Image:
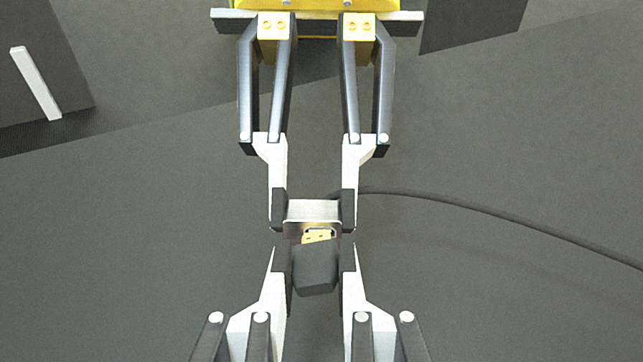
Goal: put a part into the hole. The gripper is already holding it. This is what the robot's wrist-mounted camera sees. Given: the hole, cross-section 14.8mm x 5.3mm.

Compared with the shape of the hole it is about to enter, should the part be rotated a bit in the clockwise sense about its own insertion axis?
Yes
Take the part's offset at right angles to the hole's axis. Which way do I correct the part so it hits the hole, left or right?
right
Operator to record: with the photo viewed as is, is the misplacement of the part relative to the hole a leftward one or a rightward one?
Leftward
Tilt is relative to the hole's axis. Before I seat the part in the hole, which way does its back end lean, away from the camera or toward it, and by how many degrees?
Away from the camera, by 9.9 degrees.
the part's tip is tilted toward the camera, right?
yes
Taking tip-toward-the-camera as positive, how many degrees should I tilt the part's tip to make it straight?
-9.9 degrees
